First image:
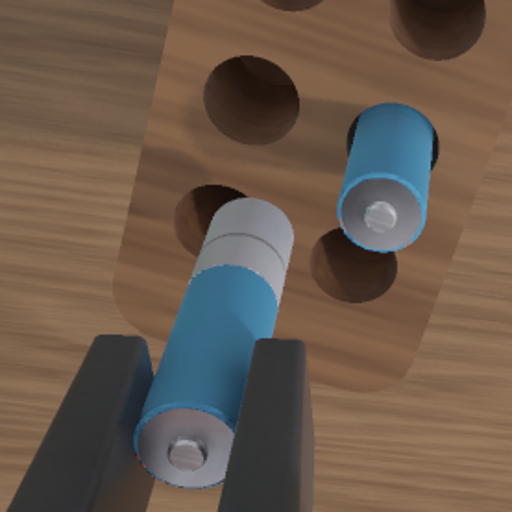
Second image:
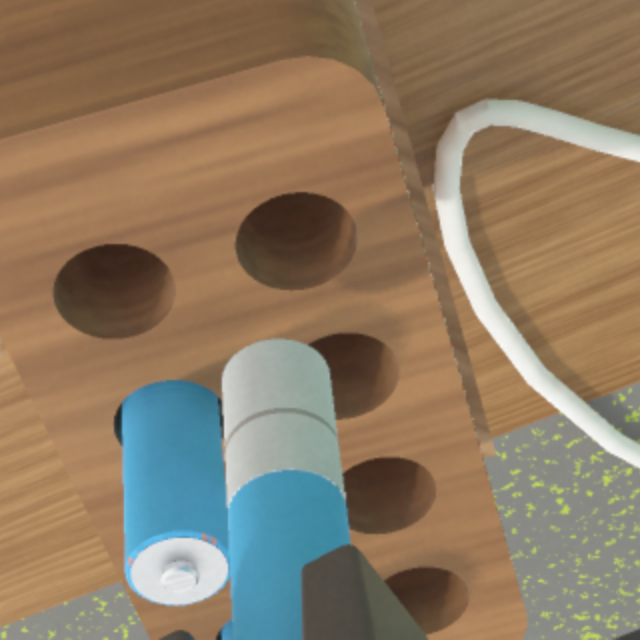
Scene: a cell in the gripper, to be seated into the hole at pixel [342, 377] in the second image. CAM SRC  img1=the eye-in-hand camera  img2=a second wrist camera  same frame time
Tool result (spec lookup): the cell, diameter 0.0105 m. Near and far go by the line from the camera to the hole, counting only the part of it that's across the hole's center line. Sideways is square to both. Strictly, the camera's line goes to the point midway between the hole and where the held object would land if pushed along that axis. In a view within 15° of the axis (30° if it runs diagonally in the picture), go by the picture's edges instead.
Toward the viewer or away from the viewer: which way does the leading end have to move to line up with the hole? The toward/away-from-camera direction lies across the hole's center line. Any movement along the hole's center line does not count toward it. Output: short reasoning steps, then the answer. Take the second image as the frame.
The second image: leading end at (275, 377), hole at (342, 377)
The first image: leading end at (252, 233), hole at (251, 101)
Let g be the gap along the axis, d the offset away from the second image's camera, and s the offset to the right in the second image
s ≈ -6.7 mm
In the second image it looks -1.2 mm out along the axis: 0.68 g + 0.73 d + 0.02 s = -1.2
In the first image it looks 15.1 mm out along the axis: 0.39 g - 0.92 d + 0.04 s = 15.1
Solving: g = 11.2 mm, d = -11.9 mm
Answer: away

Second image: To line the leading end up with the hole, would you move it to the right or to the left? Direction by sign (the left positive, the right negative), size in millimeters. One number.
-6.7

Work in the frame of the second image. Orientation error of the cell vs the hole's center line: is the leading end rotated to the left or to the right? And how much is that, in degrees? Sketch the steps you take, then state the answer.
Leading end at (275, 377)
30 mm back along its center line: (296, 626)
If it were straight, that would be at (309, 624)
The difference has a component of 13.2 px to the left
At about 12.21 px/mm, that's 13.2 / 12.21 = 1.1 mm
Its rear end leans asin(1.1 / 30) = 2° that way, so its leading end points to the right
Answer: right, 2 deg
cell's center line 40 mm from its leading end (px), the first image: (196, 423)
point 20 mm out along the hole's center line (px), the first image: (221, 162)
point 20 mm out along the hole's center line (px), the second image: (368, 516)
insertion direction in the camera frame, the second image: [-0.10, -0.55, 0.83]
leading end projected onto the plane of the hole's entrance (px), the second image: (265, 303)
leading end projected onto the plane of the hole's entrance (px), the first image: (266, 195)
